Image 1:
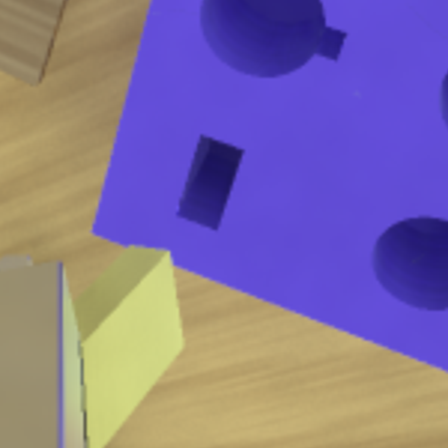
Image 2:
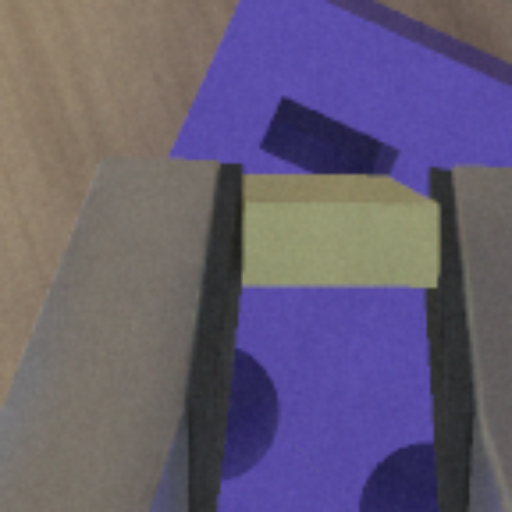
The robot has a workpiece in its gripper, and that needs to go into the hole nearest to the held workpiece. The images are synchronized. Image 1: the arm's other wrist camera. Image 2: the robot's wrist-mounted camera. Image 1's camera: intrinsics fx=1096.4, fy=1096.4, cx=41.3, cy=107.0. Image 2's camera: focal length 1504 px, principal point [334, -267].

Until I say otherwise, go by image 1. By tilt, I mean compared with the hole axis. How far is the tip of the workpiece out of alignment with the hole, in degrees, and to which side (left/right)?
11.0 degrees, right

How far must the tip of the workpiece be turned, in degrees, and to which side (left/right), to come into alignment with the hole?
11.0 degrees, left

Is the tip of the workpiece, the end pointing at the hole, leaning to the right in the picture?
Yes

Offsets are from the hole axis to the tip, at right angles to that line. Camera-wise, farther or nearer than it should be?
Farther

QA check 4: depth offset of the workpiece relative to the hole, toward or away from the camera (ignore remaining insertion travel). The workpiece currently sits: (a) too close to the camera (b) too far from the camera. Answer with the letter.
b

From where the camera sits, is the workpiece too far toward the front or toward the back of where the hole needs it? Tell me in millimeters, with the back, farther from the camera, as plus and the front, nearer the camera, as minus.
+1.3 mm

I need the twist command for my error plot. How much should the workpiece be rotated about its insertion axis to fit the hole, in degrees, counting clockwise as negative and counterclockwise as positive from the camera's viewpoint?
-23.3°
